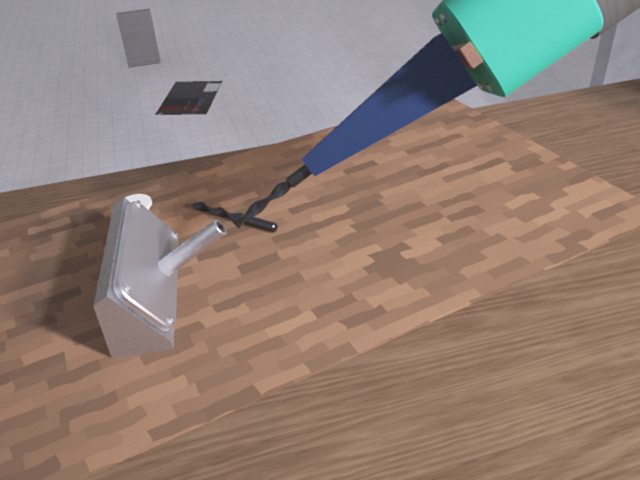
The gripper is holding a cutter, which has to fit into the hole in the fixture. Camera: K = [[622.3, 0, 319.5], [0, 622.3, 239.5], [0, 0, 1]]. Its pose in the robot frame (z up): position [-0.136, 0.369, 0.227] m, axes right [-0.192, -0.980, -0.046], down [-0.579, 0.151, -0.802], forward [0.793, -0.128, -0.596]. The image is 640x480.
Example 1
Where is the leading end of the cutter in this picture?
(235, 224)
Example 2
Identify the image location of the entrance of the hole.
(220, 226)
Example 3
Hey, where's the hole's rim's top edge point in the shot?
(216, 221)
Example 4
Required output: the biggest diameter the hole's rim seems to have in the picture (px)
13
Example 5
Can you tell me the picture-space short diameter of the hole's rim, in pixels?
5
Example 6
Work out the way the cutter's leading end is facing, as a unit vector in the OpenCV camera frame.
[-0.80, 0.58, 0.16]
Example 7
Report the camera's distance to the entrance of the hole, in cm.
39.5 cm
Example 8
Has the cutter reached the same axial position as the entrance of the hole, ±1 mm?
No
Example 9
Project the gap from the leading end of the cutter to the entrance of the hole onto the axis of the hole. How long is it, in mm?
11.3 mm
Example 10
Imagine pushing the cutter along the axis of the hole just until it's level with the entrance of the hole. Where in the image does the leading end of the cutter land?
(221, 234)
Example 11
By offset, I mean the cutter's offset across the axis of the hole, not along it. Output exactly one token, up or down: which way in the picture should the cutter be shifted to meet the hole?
up
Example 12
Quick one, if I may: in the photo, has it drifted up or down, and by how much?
Down, 4.0 mm
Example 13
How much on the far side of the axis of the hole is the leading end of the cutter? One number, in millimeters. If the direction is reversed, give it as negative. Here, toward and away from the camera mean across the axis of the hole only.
-7.5
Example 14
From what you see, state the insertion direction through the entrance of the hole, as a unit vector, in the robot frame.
[0.03, 0.83, -0.55]
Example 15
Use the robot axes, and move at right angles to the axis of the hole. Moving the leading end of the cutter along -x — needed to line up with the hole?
No
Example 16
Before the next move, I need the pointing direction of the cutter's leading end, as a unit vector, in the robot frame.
[-0.06, 0.85, -0.52]
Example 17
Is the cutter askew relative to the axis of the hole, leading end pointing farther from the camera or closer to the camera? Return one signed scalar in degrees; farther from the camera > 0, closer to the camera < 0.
-6
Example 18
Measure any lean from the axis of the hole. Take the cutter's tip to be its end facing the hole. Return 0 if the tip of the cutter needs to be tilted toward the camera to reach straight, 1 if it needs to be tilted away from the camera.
1
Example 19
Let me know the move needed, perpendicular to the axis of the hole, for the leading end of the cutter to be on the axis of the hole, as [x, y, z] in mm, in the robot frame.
[8.5, -0.3, -0.1]
